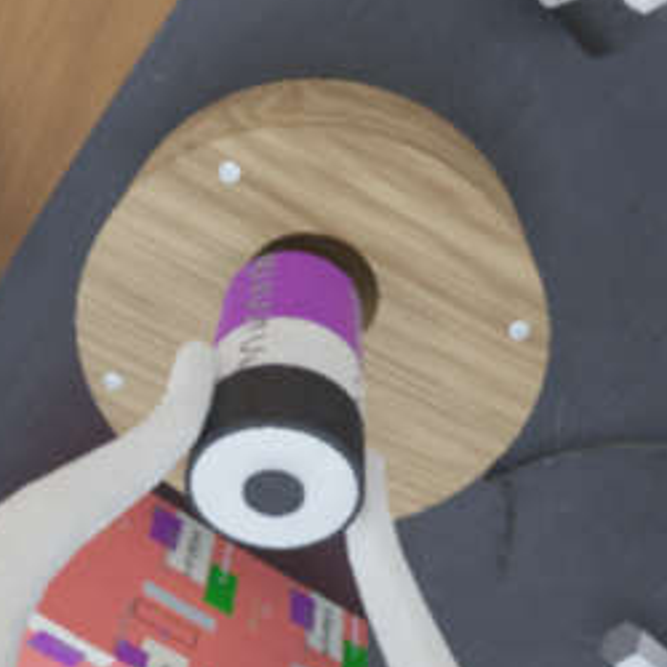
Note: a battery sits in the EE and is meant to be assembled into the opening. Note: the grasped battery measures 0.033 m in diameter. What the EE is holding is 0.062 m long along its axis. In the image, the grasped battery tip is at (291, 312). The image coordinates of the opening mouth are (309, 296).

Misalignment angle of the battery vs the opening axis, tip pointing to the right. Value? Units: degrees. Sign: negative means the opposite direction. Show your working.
Tip at (291, 312)
50 mm back along its center line: (277, 451)
If it were straight, that would be at (270, 444)
The difference has a component of 8.0 px to the right
At about 5.3 px/mm, that's 8.0 / 5.3 = 1.5 mm
Its back end leans asin(1.5 / 50) = 2° that way, so its tip points to the left
Answer: -2
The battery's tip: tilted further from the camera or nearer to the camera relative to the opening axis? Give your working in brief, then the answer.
If it were straight, the battery would be seen about 31° from end-on
It's seen about 32° from end-on
Its back end leans 32 - 31 = 1° further from the camera, so its tip points nearer to the camera
Answer: Nearer
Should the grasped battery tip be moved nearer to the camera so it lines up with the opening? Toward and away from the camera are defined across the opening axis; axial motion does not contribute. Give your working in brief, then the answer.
Tip at (291, 312), opening at (309, 296)
Gap along the axis ≈ 5.3 mm
Pushed straight in, it lands at (293, 301)
Its miss has a component of 7.4 px further from the camera
Scale that way ≈ 3.59 px/mm
Offset = 7.4 / 3.59 = 2.1 mm
Answer: Yes
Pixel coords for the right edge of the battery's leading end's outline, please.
(360, 321)
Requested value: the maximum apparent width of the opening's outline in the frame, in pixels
141 px
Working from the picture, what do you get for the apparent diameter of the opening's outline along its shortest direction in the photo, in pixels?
122 px
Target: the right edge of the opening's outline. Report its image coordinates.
(378, 306)
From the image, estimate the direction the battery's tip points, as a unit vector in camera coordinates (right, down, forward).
[0.02, -0.43, 0.90]
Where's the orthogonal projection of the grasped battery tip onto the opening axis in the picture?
(307, 307)
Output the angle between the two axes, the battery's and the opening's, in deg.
2 degrees
